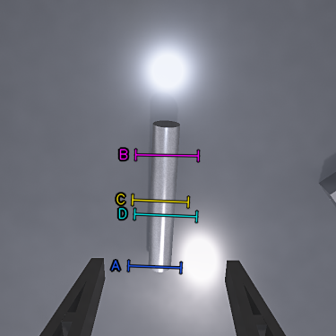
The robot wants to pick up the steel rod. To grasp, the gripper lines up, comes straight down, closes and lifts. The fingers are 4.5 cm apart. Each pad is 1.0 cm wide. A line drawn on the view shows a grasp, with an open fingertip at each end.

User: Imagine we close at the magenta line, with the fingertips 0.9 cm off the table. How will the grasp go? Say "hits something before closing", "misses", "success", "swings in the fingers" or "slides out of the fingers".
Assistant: success
